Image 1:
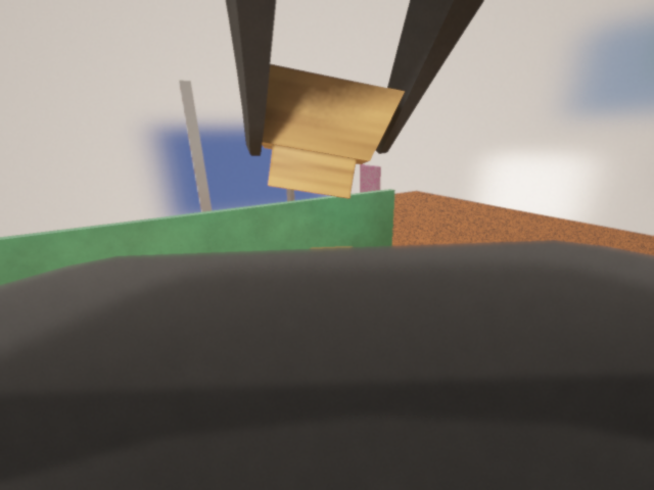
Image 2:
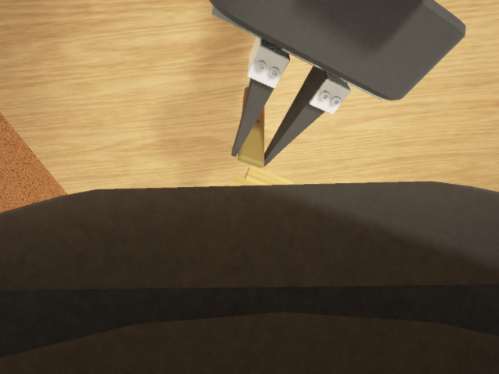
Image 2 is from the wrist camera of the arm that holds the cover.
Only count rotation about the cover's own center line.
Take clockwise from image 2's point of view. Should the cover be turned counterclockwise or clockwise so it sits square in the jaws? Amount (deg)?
counterclockwise, 20.5°
